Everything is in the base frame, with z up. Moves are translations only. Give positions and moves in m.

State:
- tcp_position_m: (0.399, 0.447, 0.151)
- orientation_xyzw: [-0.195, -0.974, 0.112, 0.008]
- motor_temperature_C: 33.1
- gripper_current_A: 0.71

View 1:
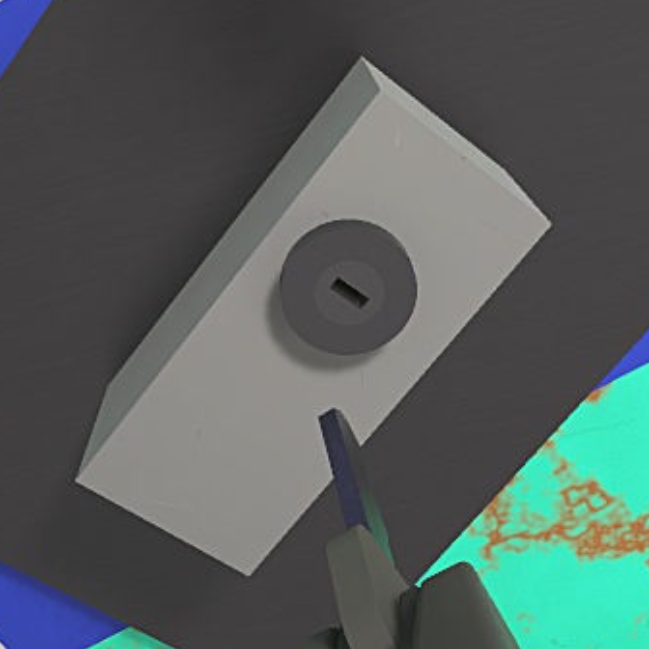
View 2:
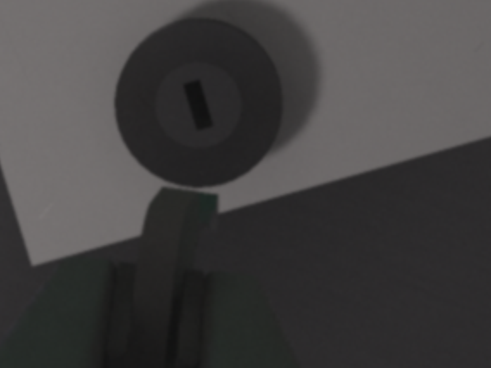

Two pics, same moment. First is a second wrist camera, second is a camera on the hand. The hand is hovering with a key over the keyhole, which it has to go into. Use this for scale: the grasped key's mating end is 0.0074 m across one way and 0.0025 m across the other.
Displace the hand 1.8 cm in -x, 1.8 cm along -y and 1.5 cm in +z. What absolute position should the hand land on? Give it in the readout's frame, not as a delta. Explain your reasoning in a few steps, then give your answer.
Now at (0.399, 0.447, 0.151)
Move by (-0.018, -0.018, 0.015)
x: 0.399 - 0.018 = 0.381
y: 0.447 - 0.018 = 0.429
z: 0.151 + 0.015 = 0.166
Final answer: (0.381, 0.429, 0.166)

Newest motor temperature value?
33.1 C
